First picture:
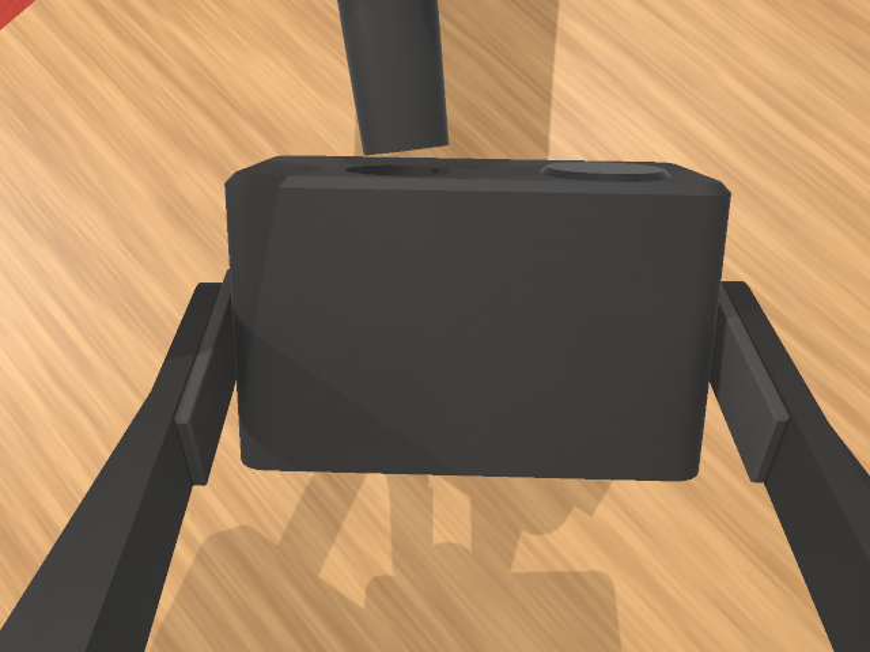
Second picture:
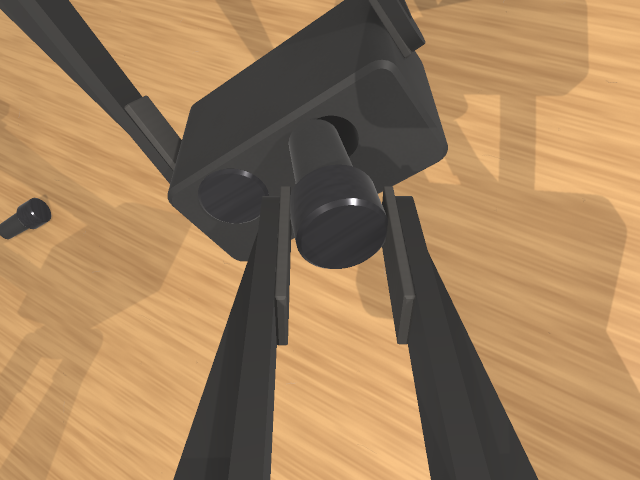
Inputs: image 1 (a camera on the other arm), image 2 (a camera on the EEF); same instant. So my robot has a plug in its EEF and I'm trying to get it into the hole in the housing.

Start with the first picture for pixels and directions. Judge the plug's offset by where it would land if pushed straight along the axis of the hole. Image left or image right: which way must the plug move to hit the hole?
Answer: Image left

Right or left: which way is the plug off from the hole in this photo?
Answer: It's off to the right.
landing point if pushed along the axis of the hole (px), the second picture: (313, 133)
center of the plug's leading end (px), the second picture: (313, 141)

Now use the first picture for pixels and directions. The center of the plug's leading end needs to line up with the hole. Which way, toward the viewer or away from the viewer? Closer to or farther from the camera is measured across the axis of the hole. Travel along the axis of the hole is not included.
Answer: away

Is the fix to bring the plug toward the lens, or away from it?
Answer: Away from the lens, 4.6 mm.
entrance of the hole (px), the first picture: (392, 170)

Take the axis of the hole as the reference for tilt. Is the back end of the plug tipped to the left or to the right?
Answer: left

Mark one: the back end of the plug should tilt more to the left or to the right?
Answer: right
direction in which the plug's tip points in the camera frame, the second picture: [-0.18, -0.67, 0.72]

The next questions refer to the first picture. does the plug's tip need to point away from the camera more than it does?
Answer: yes

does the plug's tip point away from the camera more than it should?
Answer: no
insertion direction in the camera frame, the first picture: [-0.02, 0.96, 0.28]
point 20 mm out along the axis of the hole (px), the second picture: (333, 185)
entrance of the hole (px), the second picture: (330, 140)
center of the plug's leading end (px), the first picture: (406, 150)
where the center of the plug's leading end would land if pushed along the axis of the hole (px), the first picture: (406, 173)
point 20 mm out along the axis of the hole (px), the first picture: (392, 42)
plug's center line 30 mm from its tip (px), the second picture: (336, 213)
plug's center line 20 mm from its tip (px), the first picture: (389, 18)
